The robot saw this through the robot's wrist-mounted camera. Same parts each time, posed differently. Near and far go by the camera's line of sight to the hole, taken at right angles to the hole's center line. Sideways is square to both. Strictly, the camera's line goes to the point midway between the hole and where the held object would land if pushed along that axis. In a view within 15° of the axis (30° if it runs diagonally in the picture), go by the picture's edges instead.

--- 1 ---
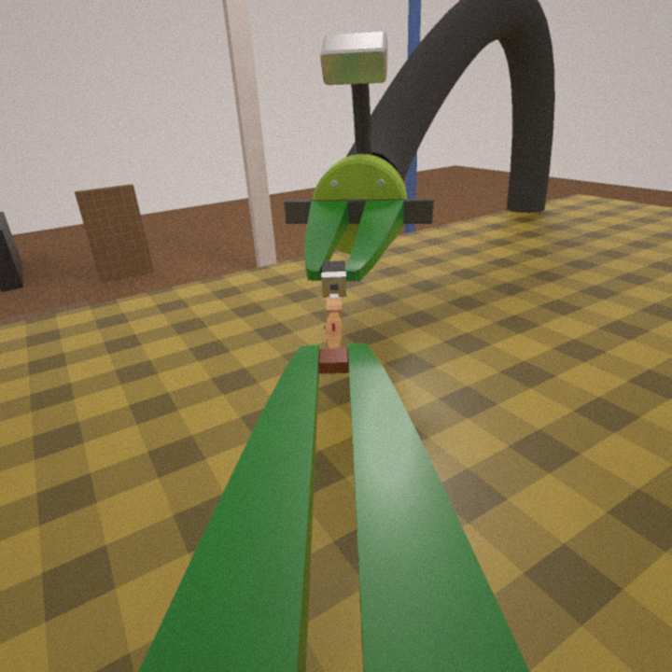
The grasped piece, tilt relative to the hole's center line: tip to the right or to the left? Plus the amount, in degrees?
0.0°

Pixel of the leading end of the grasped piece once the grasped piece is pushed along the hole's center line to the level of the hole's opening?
[334, 287]

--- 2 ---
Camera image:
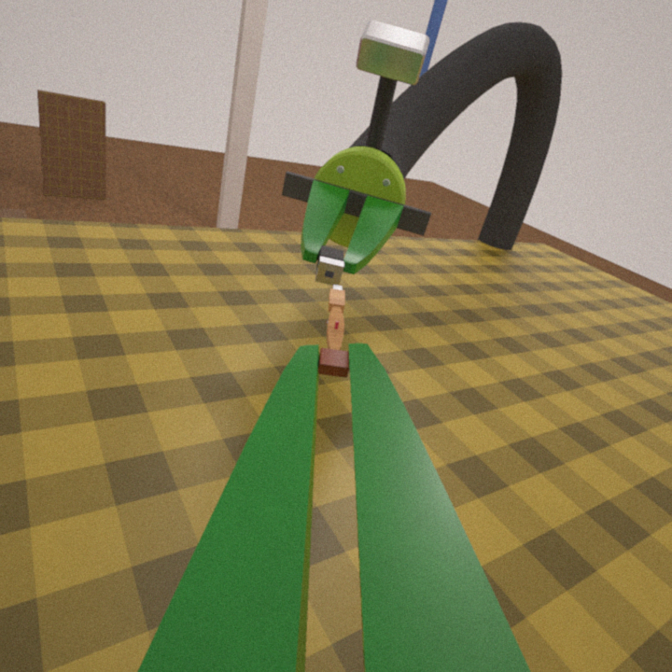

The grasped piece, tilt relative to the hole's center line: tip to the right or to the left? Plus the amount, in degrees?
right, 1.0°

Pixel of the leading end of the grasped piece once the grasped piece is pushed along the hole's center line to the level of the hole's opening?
[337, 277]

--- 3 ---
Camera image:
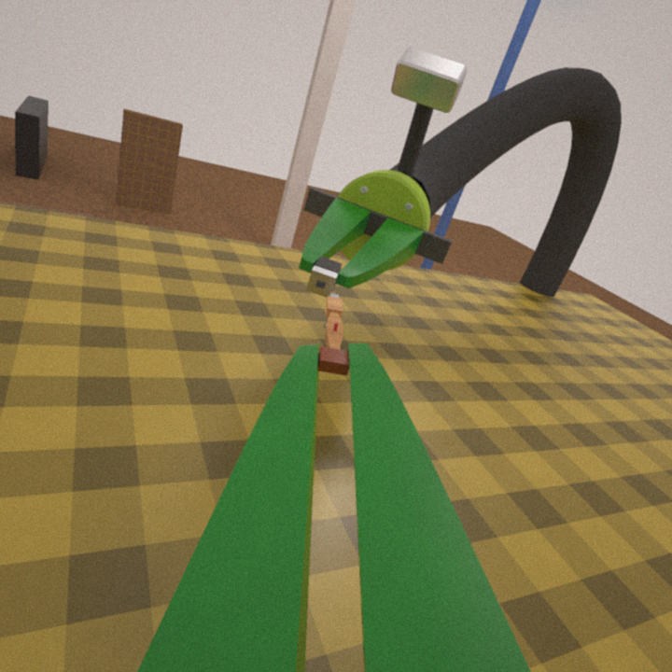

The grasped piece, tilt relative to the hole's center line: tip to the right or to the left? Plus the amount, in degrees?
left, 8.5°

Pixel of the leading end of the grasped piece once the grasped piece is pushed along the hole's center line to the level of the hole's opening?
[334, 294]

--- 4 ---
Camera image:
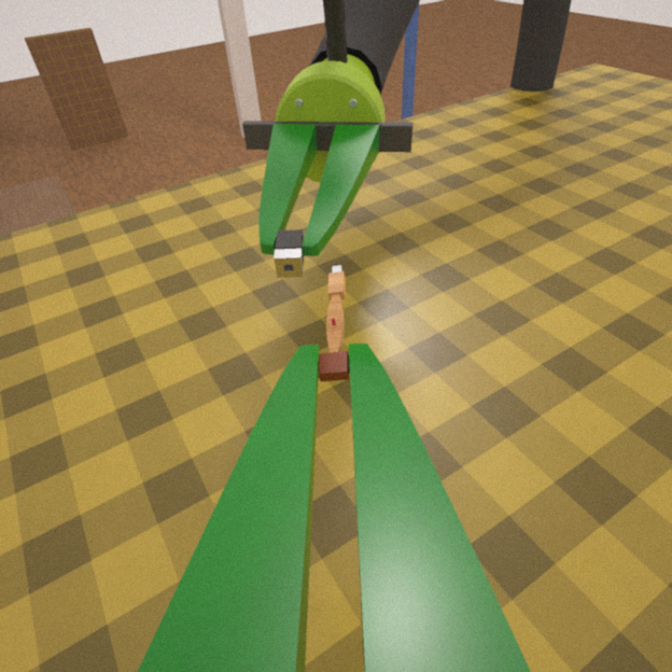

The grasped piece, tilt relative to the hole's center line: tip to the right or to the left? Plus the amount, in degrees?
right, 1.9°

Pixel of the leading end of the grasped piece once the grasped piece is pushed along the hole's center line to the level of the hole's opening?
[337, 267]

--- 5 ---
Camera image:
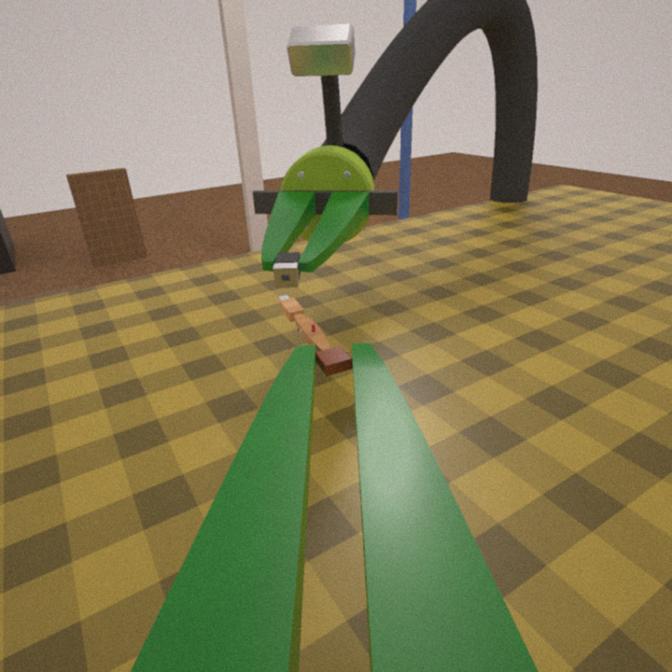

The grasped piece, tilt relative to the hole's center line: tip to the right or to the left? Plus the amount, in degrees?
left, 23.3°

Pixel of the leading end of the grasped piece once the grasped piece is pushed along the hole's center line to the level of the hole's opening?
[287, 275]

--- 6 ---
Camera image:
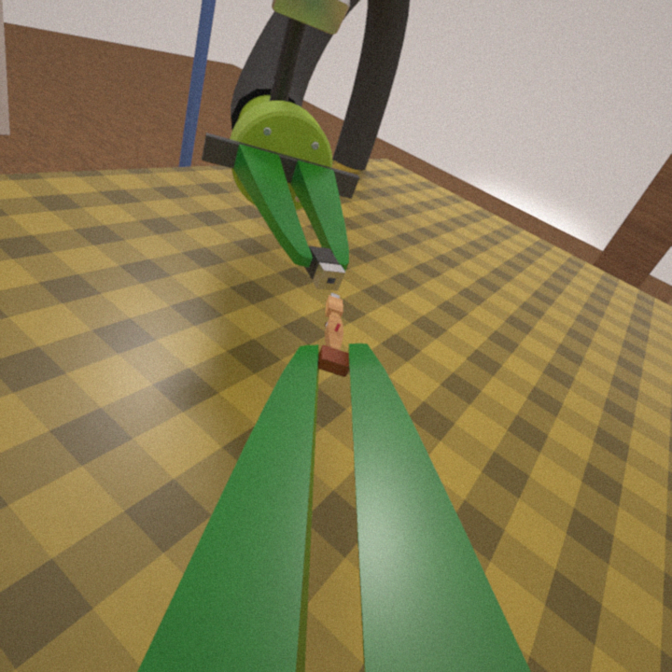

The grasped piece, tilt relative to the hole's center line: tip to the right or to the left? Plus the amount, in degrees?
right, 11.9°

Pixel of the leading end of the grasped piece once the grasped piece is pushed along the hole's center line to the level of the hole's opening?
[325, 282]

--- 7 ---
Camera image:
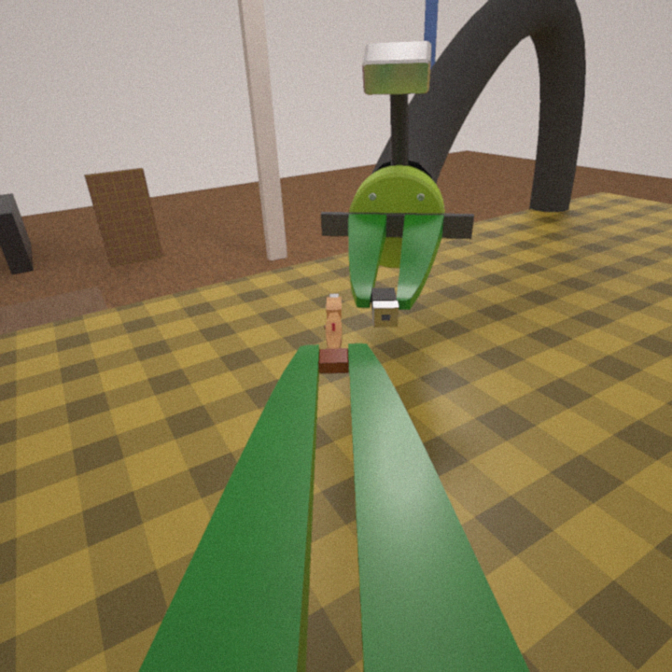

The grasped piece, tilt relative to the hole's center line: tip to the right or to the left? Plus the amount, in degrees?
left, 1.1°

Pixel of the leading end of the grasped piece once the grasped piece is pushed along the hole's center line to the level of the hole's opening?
[334, 294]

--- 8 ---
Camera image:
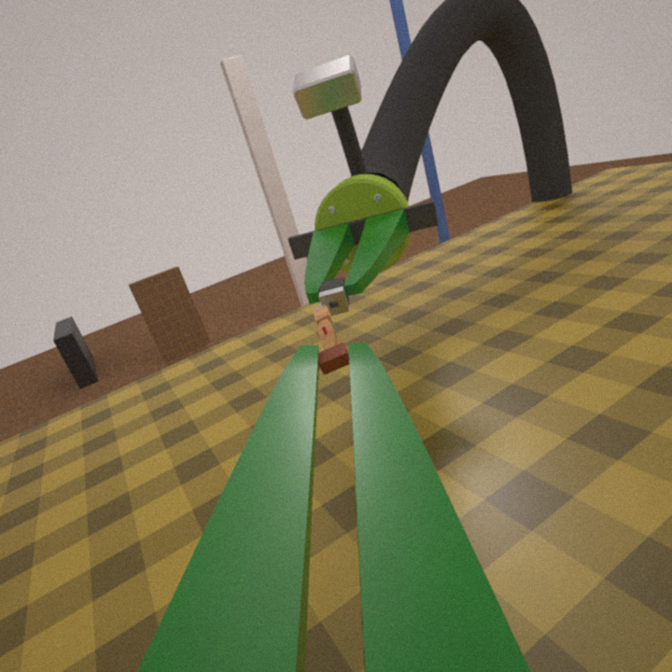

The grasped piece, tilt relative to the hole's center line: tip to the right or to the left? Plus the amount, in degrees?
left, 7.3°

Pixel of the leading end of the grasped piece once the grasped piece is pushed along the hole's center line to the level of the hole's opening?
[320, 308]
